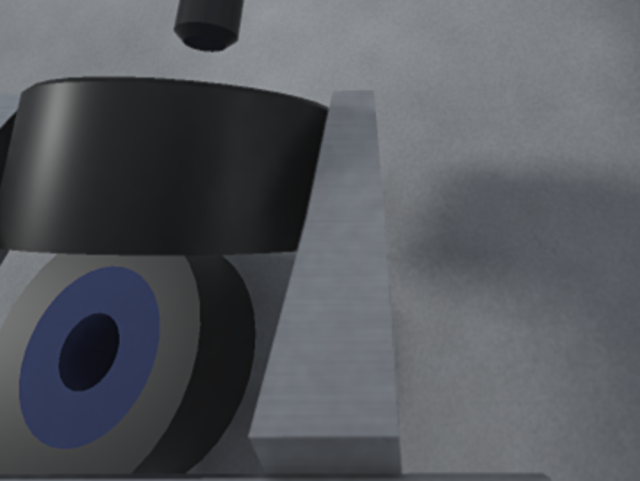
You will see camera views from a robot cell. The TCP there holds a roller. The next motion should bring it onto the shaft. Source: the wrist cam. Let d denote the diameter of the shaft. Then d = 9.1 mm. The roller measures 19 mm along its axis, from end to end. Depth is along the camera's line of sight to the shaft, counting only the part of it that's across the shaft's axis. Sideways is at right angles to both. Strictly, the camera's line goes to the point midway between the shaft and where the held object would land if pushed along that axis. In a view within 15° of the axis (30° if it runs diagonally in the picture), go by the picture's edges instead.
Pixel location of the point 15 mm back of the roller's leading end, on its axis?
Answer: x=181, y=211

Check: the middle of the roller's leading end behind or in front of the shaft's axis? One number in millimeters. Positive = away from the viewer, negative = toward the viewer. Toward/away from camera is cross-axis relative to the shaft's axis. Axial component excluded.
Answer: 4.7

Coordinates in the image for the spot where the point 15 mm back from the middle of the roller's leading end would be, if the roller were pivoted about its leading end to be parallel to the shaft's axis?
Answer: x=177, y=211

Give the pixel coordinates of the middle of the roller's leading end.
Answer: x=195, y=107

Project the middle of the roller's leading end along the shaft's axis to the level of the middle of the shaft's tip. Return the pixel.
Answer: x=204, y=55

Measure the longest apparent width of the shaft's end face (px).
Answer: 43 px

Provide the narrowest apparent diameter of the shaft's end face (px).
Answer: 14 px

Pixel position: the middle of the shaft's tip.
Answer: x=204, y=44

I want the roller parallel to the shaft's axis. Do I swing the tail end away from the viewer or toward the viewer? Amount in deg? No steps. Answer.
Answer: Toward, 6 deg

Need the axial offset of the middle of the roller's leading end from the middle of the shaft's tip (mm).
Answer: 8.4 mm

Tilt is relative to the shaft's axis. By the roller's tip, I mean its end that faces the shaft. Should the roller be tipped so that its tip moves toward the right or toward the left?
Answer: Its tip should move toward the right.

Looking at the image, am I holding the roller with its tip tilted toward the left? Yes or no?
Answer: Yes

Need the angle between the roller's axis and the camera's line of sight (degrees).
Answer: 81 deg

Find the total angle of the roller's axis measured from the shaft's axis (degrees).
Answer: 6 deg
